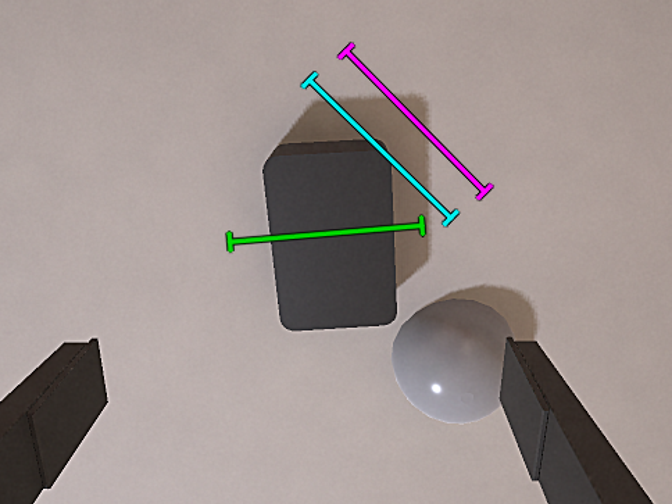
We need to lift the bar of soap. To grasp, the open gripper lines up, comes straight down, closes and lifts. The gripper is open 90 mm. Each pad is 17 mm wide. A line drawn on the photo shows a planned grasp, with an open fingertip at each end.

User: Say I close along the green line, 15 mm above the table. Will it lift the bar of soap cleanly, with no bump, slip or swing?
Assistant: Yes
